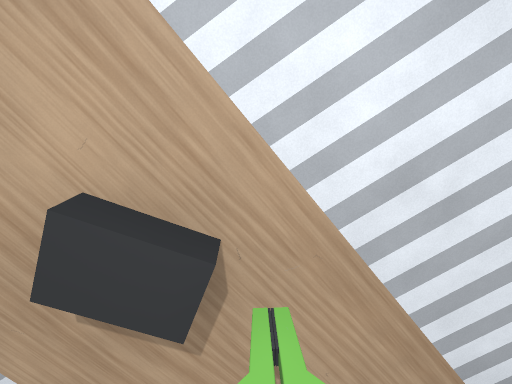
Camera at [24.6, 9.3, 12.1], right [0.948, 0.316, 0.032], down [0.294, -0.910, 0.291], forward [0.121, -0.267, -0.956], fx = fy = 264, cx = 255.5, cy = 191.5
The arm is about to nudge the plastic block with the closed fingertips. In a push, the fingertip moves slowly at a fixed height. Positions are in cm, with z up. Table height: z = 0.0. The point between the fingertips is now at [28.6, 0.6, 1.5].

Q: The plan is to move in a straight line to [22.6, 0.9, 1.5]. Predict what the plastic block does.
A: It slides along with almost no turn.
